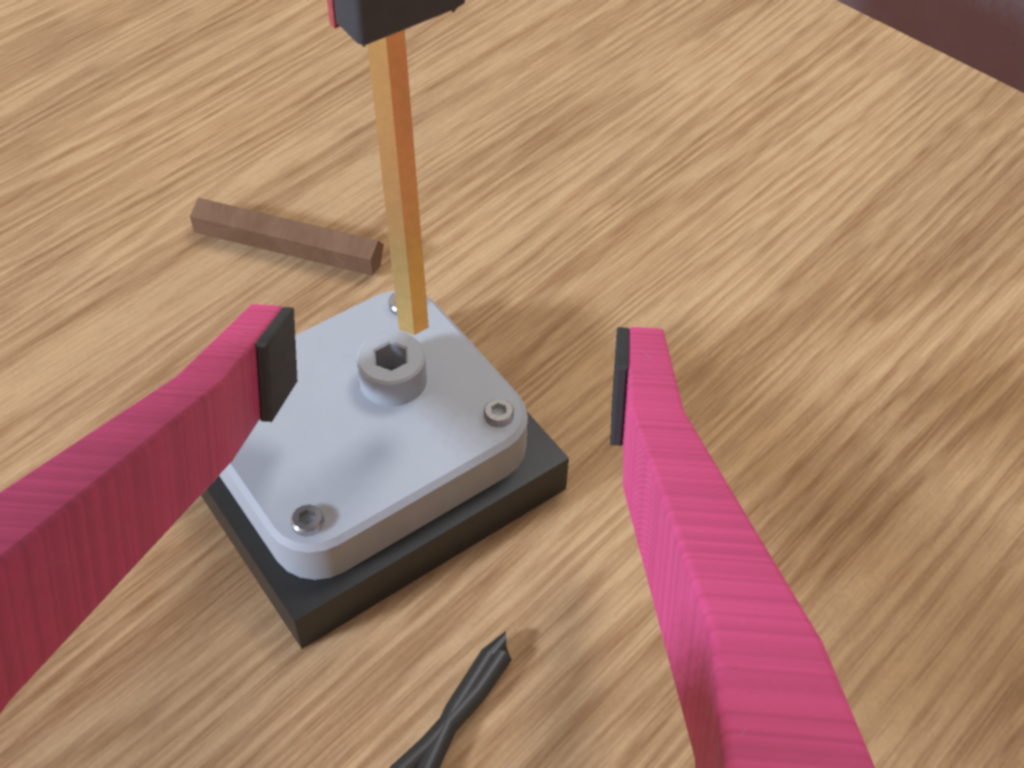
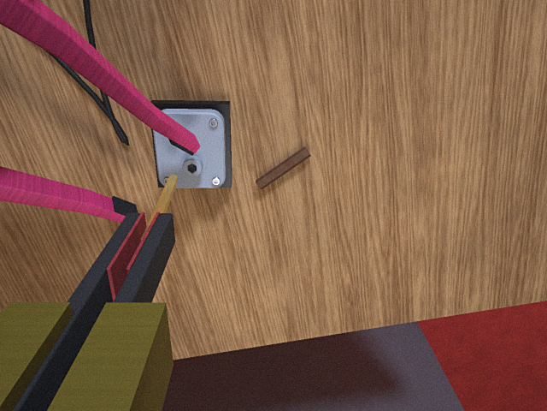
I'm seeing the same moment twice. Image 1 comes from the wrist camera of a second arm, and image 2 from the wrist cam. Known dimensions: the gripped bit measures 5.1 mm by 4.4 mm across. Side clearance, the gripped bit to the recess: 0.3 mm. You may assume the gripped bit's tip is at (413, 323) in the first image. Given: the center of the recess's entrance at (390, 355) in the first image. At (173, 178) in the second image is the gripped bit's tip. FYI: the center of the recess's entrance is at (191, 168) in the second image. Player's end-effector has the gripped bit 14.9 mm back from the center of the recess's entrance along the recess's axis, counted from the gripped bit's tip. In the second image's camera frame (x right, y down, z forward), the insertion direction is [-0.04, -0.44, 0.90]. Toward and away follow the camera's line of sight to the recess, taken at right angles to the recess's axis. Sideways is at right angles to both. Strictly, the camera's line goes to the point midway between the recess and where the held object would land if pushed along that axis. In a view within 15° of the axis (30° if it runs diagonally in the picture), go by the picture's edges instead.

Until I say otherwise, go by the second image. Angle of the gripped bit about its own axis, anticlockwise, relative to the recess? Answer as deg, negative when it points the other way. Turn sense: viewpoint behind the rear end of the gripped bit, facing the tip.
0
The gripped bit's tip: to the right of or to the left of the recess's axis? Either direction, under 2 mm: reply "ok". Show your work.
Tip at (173, 178), recess at (191, 168)
Gap along the axis ≈ 14.9 mm
Pushed straight in, it lands at (178, 168)
Its miss has a component of 12.2 px to the left
Scale that way ≈ 1.79 px/mm
Offset = 12.2 / 1.79 = 6.8 mm
=> left
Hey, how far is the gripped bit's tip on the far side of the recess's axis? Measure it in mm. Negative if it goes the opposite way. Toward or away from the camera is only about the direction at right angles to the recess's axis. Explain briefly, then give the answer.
The second image: tip at (173, 178), recess at (191, 168)
The first image: tip at (413, 323), recess at (390, 355)
Let g be the gap along the axis, d the offset away from the second image's camera, and s the offset to the right in the second image
s ≈ -6.8 mm
In the second image it looks 8.8 mm out along the axis: 0.38 g + 0.92 d + 0.04 s = 8.8
In the first image it looks 4.4 mm out along the axis: 0.64 g + 0.02 d + 0.77 s = 4.4
Solving: g = 14.9 mm, d = 3.7 mm
=> +3.7
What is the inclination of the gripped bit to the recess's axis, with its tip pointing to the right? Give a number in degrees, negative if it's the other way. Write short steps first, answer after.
Tip at (173, 178)
30 mm back along its center line: (163, 202)
If it were straight, that would be at (161, 202)
The difference has a component of 1.6 px to the right
At about 2.19 px/mm, that's 1.6 / 2.19 = 0.7 mm
Its rear end leans asin(0.7 / 30) = 1° that way, so its tip points to the left
=> -1
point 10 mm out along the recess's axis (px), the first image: (386, 314)
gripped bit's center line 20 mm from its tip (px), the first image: (404, 224)
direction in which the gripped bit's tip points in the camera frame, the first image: [0.00, 0.64, 0.77]
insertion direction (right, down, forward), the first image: [-0.01, 0.62, 0.79]
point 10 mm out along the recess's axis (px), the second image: (189, 174)
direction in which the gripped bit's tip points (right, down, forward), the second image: [-0.07, -0.44, 0.90]
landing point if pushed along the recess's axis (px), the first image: (418, 386)
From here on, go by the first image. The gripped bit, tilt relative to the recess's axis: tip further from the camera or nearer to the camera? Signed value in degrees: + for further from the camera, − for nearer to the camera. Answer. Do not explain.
-1
